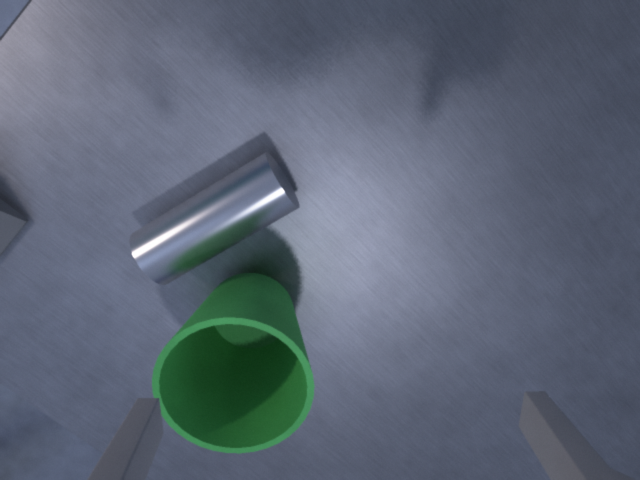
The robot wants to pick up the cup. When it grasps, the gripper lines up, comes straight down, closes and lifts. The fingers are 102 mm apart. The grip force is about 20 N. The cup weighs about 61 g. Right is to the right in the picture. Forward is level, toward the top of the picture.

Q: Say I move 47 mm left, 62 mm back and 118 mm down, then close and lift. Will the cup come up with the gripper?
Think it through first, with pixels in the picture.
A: Open fingertips: (148, 365) and (333, 362)
Their height above the table: 52 mm
Way in: clear.
The fingers overlap it by 28 mm from their tips.
Width at the pads: 78 mm
Once gripped, the pads press on it head-on.
Weight: about 61 g
Center of mass: (244, 342), 4 mm horizontally from the middle of where it's gripped
The pads can hold that.
Answer: Yes.
